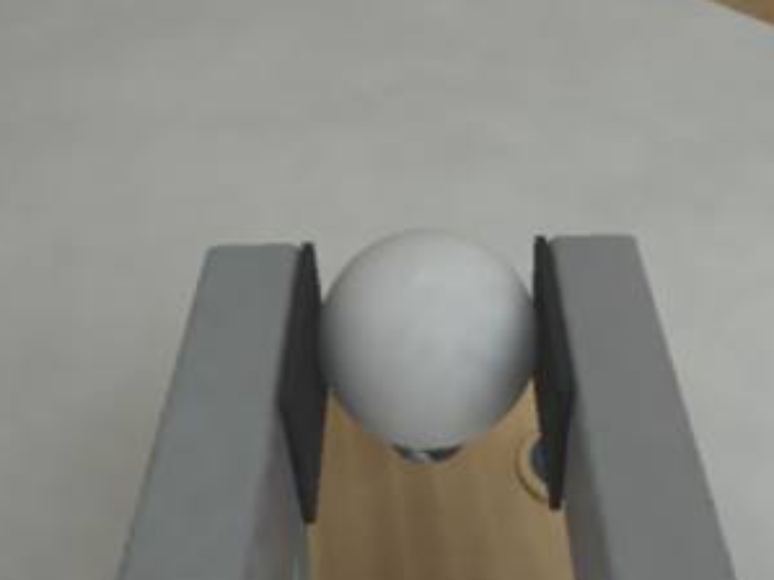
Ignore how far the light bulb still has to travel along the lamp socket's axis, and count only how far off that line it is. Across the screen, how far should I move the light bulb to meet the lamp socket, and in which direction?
21.5 mm to the right

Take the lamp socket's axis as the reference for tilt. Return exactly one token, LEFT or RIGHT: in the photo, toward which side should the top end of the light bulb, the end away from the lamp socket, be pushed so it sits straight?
LEFT

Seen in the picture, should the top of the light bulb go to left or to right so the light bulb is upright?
left

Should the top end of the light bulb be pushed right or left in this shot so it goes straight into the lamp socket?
Left.

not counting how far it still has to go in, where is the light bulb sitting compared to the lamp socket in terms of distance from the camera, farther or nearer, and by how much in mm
nearer, 4.9 mm

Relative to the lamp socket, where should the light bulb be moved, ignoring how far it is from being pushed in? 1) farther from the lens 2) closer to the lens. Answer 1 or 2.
1

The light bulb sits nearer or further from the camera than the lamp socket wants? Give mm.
Nearer, 4.9 mm.

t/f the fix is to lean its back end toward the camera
false

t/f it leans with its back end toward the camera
true

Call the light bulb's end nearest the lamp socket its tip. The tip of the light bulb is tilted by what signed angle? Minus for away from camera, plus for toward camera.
-19°
